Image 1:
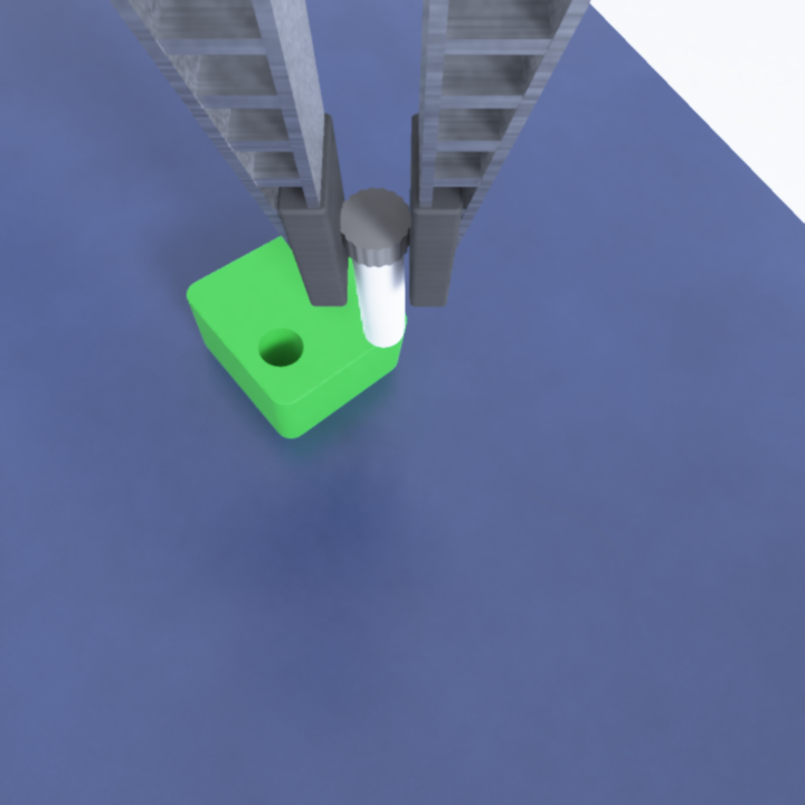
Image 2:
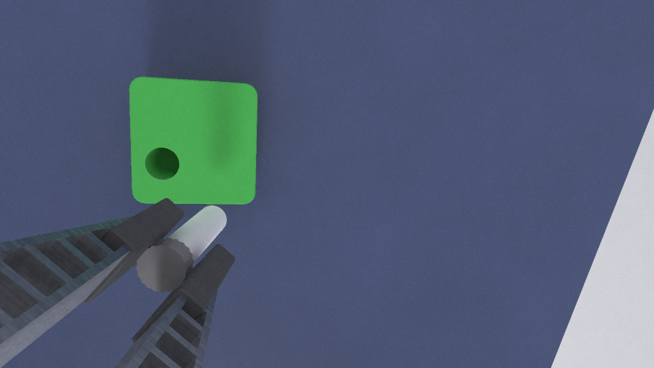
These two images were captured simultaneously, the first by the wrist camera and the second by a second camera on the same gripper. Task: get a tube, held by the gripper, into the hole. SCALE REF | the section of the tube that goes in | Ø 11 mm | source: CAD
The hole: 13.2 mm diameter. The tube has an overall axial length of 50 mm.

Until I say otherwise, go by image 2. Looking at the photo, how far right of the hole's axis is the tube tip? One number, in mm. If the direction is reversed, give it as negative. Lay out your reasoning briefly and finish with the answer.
Tip at (213, 218), hole at (162, 163)
Gap along the axis ≈ 13.3 mm
Pushed straight in, it lands at (216, 210)
Its miss has a component of 51.0 px right
Scale that way ≈ 2.51 px/mm
Offset = 51.0 / 2.51 = 20.3 mm
=> 20.3

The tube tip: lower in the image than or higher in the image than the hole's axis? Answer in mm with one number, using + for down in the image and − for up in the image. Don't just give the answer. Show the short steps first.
Tip at (213, 218), hole at (162, 163)
Gap along the axis ≈ 13.3 mm
Pushed straight in, it lands at (216, 210)
Its miss has a component of 48.4 px down in the image
Scale that way ≈ 2.37 px/mm
Offset = 48.4 / 2.37 = 20.4 mm
=> 20.4

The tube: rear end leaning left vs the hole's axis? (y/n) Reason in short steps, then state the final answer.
Tip at (213, 218)
30 mm back along its center line: (186, 244)
If it were straight, that would be at (204, 242)
The difference has a component of 18.6 px left
At about 3.25 px/mm, that's 18.6 / 3.25 = 5.7 mm
Its rear end leans asin(5.7 / 30) = 11° that way, so its tip points right
=> Yes
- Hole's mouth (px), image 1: (281, 347)
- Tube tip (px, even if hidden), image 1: (383, 329)
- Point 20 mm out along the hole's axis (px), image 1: (275, 307)
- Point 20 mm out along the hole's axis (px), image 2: (150, 170)
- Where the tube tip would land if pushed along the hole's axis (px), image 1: (379, 354)
